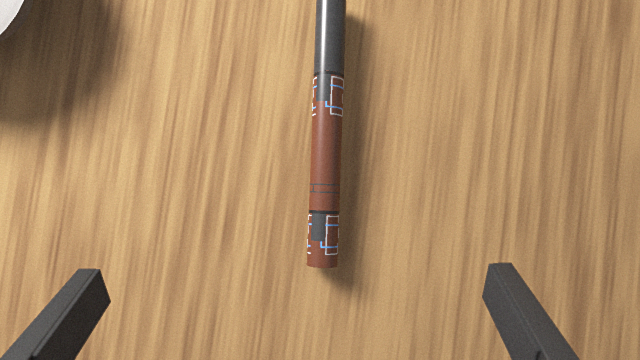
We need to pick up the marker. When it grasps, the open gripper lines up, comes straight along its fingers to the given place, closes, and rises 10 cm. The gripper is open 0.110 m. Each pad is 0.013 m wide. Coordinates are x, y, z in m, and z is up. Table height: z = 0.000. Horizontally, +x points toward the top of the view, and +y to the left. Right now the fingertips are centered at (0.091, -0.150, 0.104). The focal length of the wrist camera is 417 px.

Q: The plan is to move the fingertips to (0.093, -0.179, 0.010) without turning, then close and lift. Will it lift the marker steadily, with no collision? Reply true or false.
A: true

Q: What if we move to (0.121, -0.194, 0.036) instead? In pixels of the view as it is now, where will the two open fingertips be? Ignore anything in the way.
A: (282, 188) and (525, 184)

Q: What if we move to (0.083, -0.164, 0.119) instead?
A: (131, 329) and (565, 324)

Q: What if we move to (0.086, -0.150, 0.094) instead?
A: (122, 294) and (473, 290)

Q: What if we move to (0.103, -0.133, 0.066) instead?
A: (117, 233) and (402, 228)

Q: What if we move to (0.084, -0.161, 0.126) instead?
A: (103, 333) and (567, 328)

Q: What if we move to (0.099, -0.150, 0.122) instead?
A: (70, 268) and (511, 262)

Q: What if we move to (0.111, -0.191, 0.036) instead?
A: (276, 209) and (520, 205)
